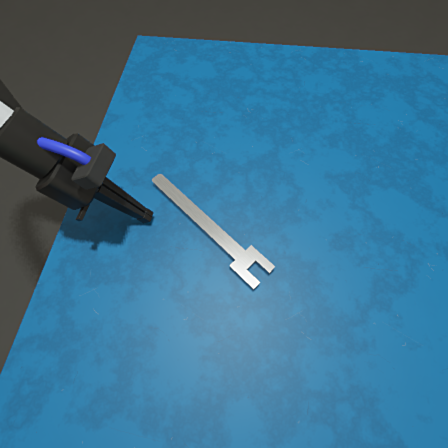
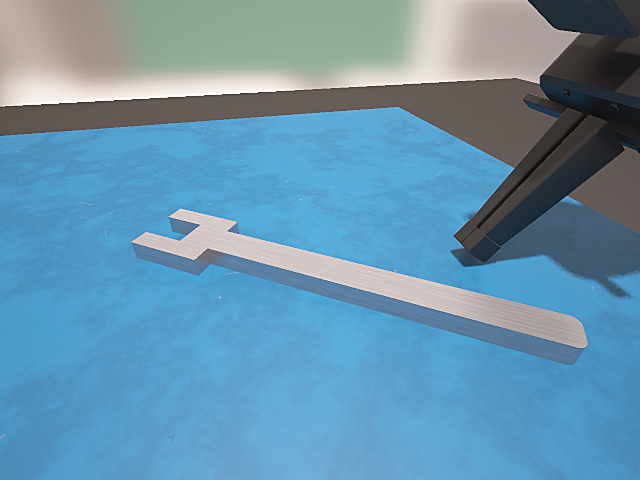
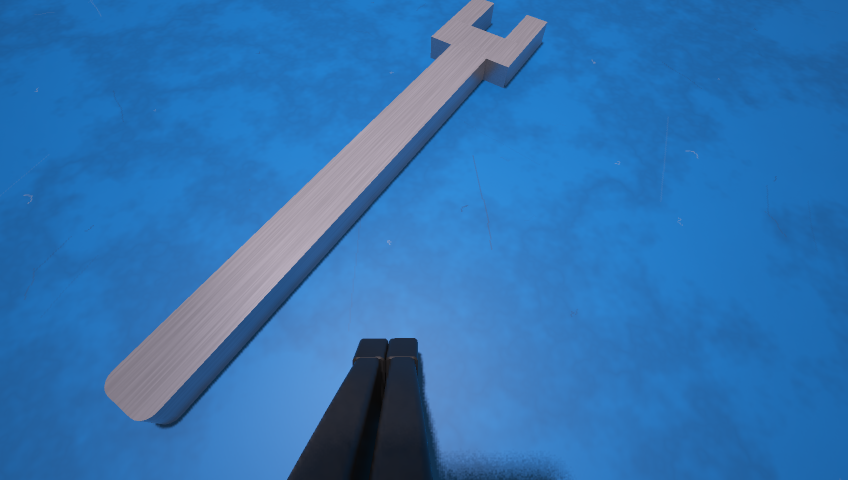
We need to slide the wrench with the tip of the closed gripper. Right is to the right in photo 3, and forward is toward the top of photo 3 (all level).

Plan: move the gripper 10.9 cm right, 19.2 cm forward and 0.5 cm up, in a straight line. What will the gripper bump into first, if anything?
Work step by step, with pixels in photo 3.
Path of the gripper's tip: [389, 366] to [587, 30]
Height above the table: 0.8 cm to 1.4 cm
Nothing is in the way.
Answer: Nothing

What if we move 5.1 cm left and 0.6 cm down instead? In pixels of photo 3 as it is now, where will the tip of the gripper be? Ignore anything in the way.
[248, 370]
